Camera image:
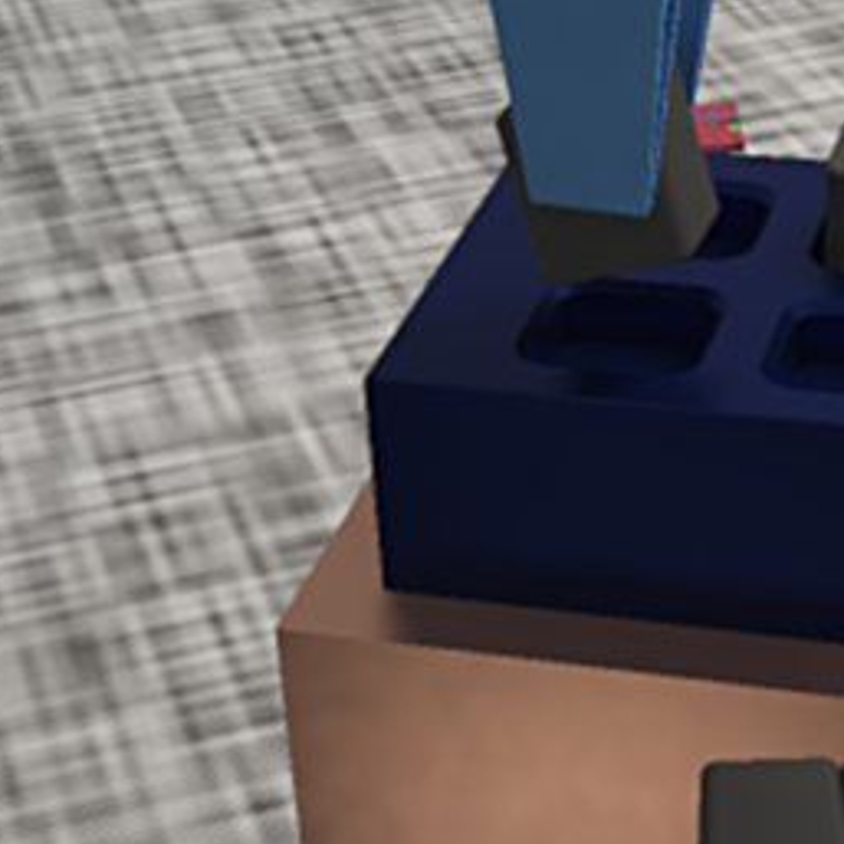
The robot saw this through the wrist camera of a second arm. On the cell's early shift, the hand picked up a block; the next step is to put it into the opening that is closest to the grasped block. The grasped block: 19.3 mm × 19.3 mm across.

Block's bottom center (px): [632, 246]
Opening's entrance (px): [622, 324]
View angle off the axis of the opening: 61 degrees
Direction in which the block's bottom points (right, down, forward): [0.28, 0.90, 0.34]
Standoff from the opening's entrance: 10.9 mm
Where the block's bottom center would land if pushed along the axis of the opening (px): [635, 325]
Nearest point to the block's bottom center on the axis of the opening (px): [619, 246]
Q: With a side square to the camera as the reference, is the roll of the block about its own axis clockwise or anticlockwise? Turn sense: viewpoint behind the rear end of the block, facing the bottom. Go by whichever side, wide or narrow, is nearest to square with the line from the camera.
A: Clockwise
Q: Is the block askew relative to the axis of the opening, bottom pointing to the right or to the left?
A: Right
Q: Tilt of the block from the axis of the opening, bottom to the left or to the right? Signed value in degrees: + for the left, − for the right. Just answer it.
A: -14
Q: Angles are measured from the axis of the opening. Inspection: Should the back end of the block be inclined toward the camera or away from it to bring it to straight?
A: The back end should be inclined 9° toward the camera.
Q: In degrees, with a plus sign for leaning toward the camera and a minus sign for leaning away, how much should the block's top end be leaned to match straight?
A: +9°
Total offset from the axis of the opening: 1.7 mm
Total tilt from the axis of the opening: 17 degrees
